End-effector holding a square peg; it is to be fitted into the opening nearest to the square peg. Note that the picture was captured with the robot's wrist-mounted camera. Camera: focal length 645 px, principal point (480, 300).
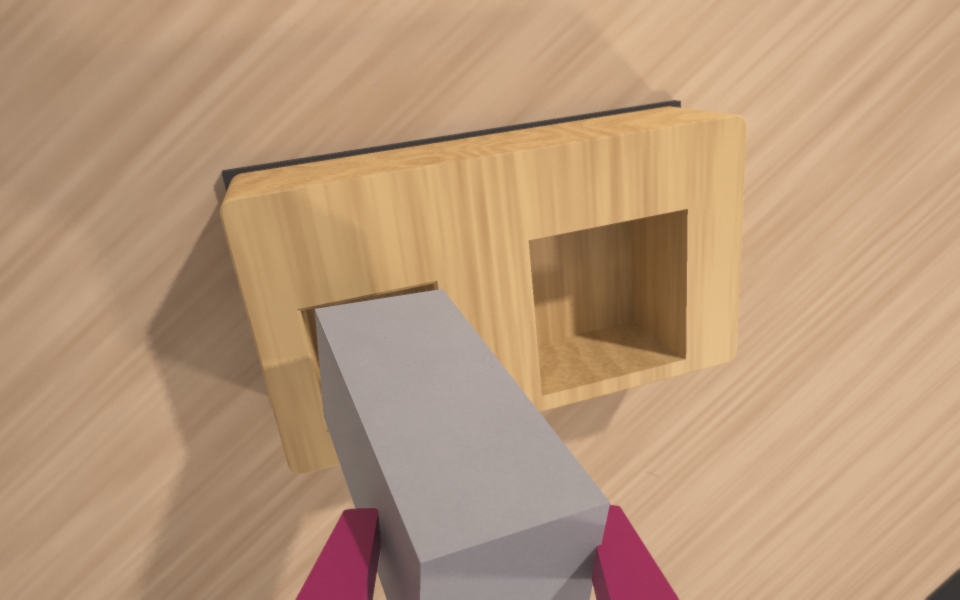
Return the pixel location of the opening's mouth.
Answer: (380, 357)
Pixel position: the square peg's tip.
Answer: (382, 353)
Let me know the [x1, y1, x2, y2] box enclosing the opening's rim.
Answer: [300, 284, 451, 428]
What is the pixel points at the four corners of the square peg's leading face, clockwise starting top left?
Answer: (314, 308), (442, 289), (439, 390), (323, 416)
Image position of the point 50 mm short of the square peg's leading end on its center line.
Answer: (456, 492)
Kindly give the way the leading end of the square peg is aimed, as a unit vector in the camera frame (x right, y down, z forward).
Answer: [-0.40, -0.47, 0.79]
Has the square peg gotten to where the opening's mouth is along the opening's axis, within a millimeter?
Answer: No
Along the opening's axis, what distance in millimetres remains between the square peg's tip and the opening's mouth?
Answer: 15.0 mm
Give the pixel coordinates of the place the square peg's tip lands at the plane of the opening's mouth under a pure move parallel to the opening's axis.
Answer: (374, 330)
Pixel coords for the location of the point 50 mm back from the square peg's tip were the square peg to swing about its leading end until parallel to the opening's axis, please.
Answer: (422, 465)
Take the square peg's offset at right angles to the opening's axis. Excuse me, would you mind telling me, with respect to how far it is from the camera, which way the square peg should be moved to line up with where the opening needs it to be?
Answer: Farther from the camera
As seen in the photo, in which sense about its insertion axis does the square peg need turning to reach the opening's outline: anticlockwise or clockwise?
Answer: anticlockwise
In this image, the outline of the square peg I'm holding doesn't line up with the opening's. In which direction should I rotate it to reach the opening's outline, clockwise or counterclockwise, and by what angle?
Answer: Counterclockwise, 7°.
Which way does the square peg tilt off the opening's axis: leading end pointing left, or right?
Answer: Left
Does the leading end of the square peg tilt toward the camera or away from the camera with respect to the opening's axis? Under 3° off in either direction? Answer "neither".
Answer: Toward
